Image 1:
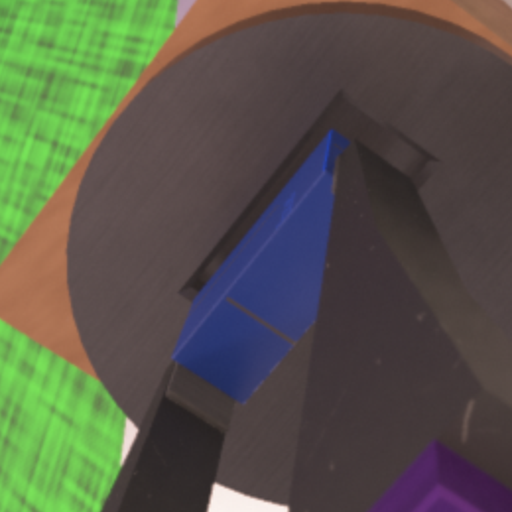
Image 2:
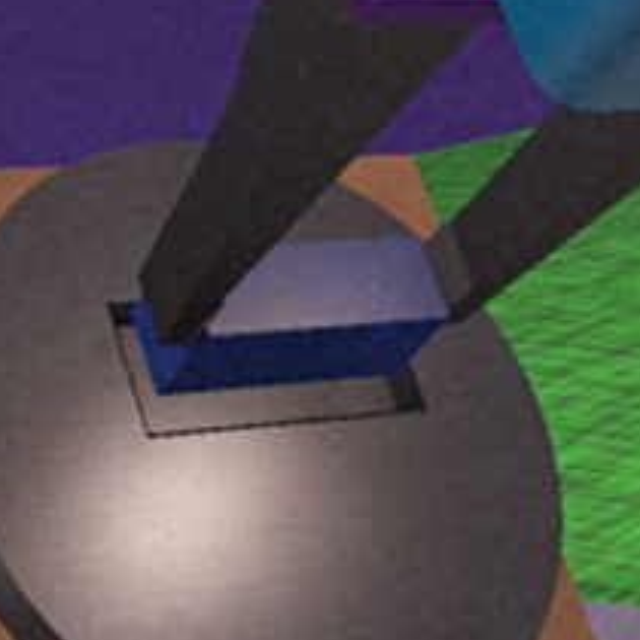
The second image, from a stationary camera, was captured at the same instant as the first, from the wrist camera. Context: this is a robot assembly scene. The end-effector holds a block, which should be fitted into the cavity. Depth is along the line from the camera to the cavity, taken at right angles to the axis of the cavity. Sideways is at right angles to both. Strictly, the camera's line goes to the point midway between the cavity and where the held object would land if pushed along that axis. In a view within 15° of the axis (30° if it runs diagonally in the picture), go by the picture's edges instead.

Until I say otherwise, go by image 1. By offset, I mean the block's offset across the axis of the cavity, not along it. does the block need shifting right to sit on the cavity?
yes
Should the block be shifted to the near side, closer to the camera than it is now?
Yes
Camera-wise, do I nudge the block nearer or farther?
nearer
